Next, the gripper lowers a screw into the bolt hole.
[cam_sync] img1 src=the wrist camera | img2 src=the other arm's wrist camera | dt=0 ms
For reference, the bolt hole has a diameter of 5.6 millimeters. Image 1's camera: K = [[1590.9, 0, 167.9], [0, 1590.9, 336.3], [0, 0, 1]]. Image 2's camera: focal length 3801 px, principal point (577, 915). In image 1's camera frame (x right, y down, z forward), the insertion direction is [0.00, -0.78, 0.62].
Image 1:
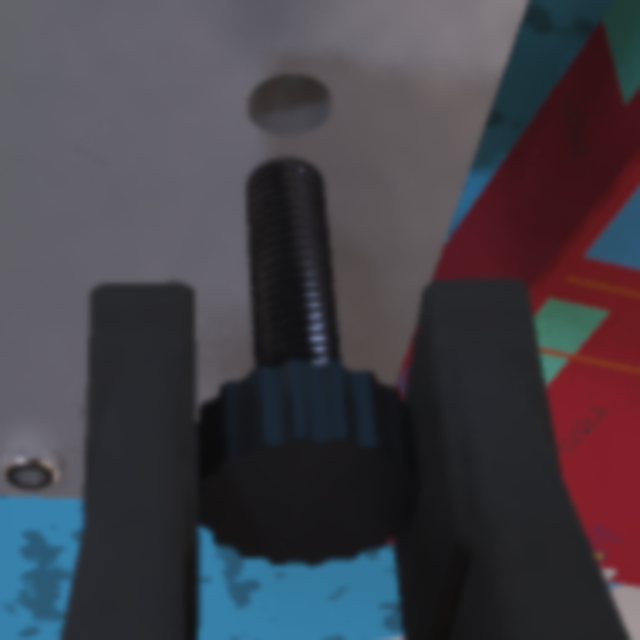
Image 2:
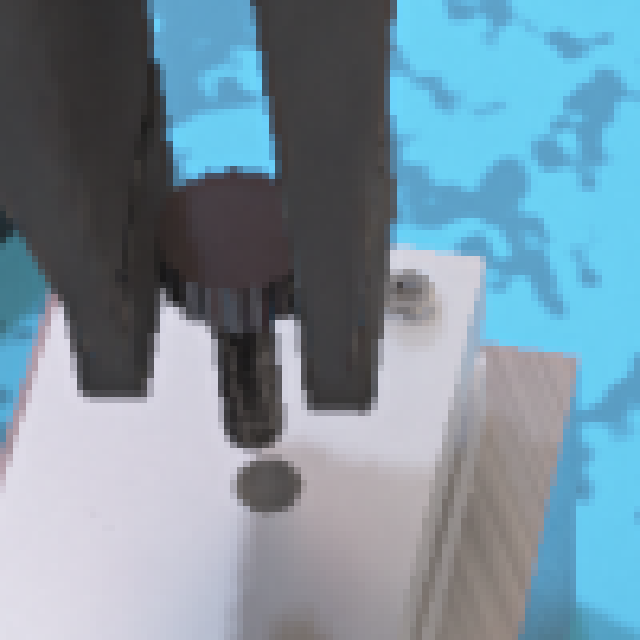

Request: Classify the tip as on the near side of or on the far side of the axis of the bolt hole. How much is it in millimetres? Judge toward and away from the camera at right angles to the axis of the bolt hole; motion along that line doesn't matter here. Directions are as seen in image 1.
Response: near side, 0.4 mm
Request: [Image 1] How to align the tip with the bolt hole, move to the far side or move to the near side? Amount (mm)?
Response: far side, 0.4 mm
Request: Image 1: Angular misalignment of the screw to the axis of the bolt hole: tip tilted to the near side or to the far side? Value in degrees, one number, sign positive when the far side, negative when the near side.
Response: 2
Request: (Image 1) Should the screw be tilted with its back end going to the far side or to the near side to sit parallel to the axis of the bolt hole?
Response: far side
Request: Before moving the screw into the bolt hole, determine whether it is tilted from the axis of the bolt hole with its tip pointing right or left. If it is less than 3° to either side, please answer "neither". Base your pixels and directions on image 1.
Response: neither
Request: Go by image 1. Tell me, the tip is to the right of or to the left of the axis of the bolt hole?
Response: left
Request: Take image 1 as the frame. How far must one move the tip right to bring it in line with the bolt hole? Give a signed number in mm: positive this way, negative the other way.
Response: 0.7
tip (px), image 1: (284, 183)
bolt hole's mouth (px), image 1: (289, 105)
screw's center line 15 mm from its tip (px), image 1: (298, 372)
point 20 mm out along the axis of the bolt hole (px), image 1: (307, 349)
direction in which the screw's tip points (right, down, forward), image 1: [0.00, -0.76, 0.65]
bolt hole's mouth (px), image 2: (268, 485)
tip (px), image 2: (254, 427)
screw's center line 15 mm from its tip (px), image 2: (241, 306)
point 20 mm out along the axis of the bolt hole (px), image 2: (252, 334)
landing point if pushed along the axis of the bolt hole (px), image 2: (259, 481)
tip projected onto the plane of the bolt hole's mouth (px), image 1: (278, 101)
